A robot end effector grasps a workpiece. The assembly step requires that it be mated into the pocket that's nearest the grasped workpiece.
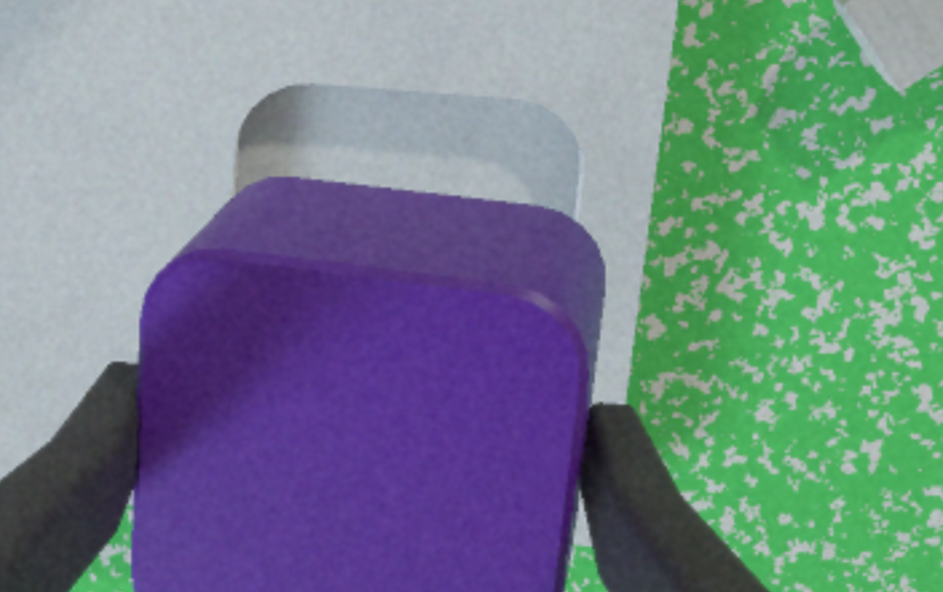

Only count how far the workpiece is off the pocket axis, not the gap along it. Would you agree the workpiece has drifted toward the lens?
Yes
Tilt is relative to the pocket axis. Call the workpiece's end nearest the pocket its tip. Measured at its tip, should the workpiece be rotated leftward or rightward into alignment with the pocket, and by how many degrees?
Leftward, 8°
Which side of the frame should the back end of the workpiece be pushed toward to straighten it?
Right
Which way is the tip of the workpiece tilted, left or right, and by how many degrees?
Right, 8 degrees
